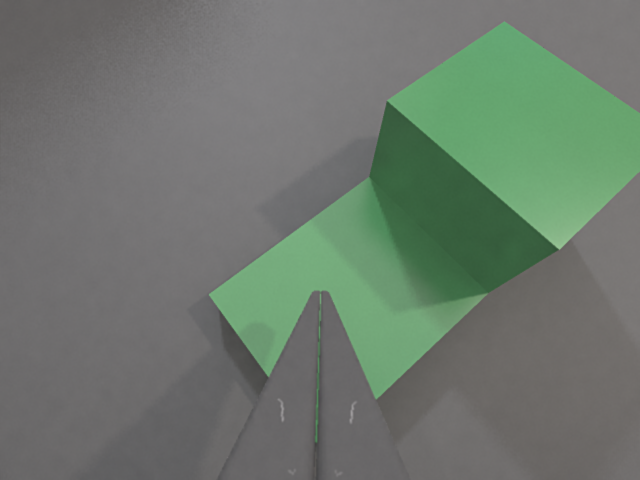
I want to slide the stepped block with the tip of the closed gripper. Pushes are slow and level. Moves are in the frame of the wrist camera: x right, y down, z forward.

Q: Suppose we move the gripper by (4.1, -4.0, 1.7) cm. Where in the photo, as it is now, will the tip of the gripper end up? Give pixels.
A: (461, 154)

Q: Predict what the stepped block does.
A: It slides, and turns clockwise by about 10° (seen from above).

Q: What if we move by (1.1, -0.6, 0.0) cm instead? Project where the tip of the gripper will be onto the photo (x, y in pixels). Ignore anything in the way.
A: (364, 277)

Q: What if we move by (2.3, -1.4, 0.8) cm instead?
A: (404, 242)

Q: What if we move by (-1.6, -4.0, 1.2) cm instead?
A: (264, 150)
